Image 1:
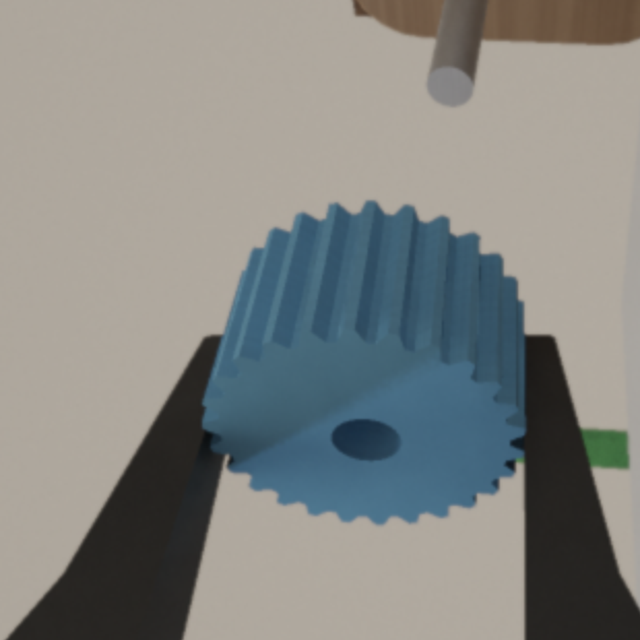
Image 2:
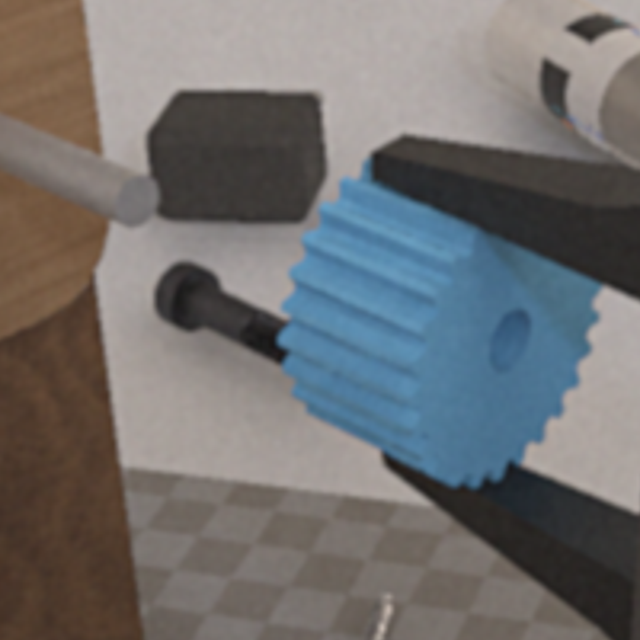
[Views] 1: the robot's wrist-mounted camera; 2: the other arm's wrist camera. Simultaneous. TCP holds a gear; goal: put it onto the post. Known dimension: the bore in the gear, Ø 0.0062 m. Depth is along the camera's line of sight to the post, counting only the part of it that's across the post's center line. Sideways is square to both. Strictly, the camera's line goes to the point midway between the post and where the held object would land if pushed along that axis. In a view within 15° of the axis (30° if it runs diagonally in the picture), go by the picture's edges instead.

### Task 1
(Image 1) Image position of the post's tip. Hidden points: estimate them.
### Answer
(449, 87)

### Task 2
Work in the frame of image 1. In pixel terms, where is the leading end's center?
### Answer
(383, 313)

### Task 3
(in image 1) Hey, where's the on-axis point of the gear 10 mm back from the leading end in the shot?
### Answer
(373, 389)

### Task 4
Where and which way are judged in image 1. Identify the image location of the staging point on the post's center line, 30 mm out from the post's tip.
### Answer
(416, 262)

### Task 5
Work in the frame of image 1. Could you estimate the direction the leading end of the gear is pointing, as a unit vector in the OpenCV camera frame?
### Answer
[0.00, -0.75, 0.66]

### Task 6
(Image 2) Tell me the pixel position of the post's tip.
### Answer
(137, 201)

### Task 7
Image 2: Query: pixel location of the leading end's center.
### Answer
(379, 284)

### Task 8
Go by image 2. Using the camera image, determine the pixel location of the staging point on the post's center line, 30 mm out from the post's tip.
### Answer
(323, 282)

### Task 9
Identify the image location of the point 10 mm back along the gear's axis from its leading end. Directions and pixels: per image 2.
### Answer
(460, 319)

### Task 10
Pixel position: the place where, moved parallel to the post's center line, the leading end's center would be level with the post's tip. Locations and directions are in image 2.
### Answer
(139, 181)

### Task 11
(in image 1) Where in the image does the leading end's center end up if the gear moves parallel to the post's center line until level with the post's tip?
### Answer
(432, 82)

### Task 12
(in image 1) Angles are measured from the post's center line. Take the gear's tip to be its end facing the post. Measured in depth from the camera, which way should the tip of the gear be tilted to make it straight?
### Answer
Toward the camera

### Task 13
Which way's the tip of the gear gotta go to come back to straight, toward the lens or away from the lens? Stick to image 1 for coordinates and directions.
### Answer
Toward

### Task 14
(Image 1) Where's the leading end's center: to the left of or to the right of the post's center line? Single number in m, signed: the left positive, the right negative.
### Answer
0.002

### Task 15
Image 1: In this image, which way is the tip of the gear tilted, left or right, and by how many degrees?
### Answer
Left, 3 degrees

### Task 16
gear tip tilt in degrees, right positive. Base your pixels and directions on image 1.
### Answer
-3

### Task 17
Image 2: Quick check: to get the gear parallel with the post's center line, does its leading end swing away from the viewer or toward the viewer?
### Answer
away

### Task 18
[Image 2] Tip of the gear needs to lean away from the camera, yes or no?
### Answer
Yes
